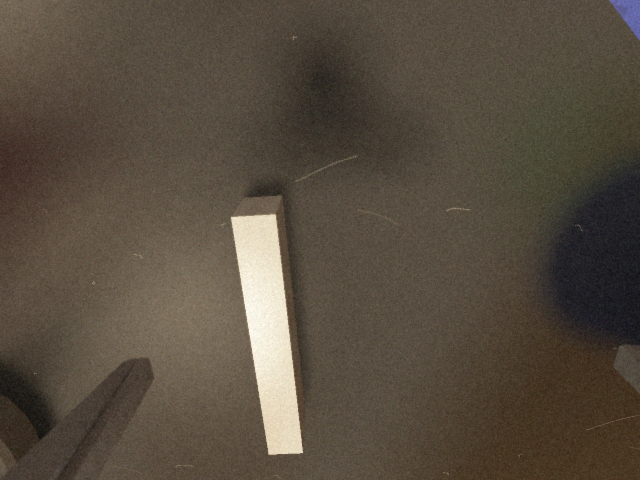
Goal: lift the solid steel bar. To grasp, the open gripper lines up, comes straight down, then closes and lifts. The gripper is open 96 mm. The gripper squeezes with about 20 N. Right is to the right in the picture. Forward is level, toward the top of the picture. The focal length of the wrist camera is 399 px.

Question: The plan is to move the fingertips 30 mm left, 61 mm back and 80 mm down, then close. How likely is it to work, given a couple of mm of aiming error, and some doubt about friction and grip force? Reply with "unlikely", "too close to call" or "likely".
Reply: likely

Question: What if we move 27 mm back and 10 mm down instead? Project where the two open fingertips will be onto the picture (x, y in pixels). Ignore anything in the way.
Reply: [184, 423] and [558, 415]

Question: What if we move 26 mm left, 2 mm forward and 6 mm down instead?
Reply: [44, 343] and [478, 331]

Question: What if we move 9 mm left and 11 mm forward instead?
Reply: [98, 321] and [583, 307]

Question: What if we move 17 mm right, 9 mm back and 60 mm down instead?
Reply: [270, 274] and [540, 266]

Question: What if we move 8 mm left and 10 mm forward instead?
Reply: [104, 327] and [586, 313]

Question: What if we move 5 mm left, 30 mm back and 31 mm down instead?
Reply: [191, 377] and [502, 369]

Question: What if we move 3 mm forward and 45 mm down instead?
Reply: [208, 262] and [518, 252]
